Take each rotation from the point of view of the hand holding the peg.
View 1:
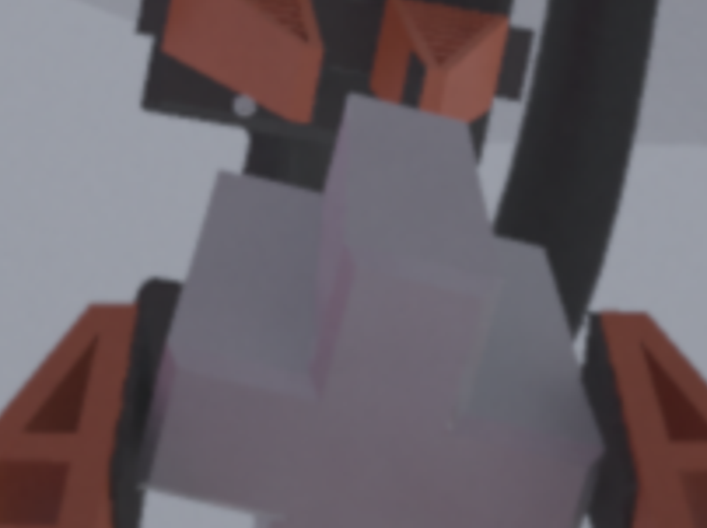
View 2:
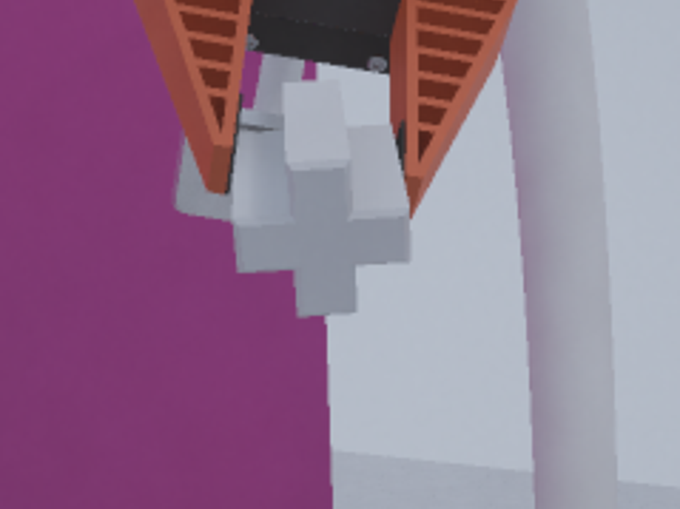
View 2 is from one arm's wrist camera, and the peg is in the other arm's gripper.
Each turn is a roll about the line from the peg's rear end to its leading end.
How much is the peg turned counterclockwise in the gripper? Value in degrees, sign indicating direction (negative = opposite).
-13
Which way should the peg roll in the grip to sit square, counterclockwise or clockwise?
counterclockwise
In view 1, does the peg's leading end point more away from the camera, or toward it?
away
